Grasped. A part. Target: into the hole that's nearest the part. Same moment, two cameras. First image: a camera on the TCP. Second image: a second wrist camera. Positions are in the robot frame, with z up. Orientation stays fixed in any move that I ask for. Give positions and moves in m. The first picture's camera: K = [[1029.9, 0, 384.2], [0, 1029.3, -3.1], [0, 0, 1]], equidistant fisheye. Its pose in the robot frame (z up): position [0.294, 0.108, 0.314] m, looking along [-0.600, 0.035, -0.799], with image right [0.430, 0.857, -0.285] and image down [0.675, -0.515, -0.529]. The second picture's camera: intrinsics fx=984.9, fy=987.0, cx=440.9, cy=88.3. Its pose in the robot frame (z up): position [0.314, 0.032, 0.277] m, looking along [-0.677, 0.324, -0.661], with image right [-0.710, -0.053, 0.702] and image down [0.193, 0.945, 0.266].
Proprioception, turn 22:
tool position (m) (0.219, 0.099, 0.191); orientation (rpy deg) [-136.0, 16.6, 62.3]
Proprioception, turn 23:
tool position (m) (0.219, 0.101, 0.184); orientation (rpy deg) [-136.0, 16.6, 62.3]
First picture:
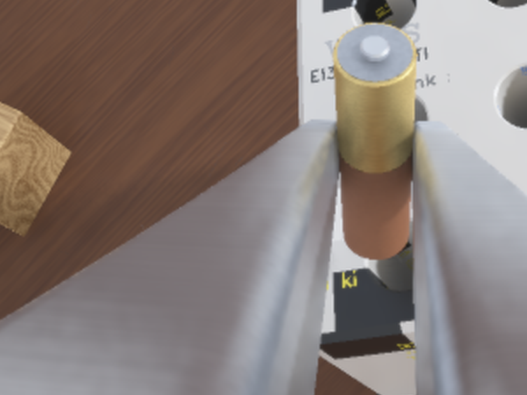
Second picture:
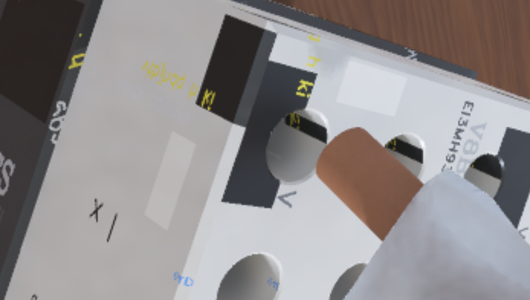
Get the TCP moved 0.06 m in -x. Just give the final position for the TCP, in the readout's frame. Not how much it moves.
(0.159, 0.101, 0.184)
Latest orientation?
[-136.0, 16.6, 62.3]
